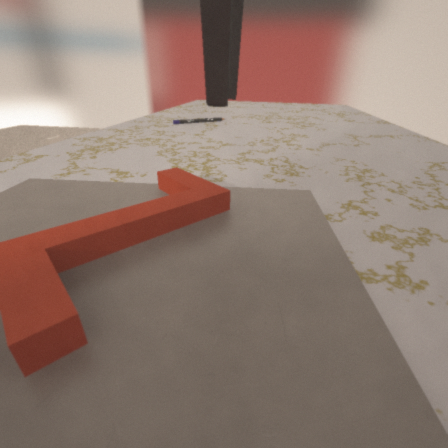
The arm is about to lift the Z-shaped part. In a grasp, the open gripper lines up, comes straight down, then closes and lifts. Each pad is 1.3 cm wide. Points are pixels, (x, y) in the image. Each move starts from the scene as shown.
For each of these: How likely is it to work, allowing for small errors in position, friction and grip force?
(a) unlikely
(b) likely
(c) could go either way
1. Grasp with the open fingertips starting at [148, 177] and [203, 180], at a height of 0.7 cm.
a
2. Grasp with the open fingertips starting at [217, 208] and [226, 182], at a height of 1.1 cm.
a
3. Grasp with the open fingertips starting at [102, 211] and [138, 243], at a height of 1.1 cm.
b
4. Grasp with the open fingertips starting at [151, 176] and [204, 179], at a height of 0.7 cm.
a
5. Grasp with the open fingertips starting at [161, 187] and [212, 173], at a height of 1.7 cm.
c
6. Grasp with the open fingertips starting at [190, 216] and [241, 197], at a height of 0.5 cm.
a
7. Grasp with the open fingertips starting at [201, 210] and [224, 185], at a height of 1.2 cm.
a
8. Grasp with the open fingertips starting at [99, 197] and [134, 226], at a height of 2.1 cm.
a
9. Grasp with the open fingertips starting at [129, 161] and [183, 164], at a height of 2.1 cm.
a
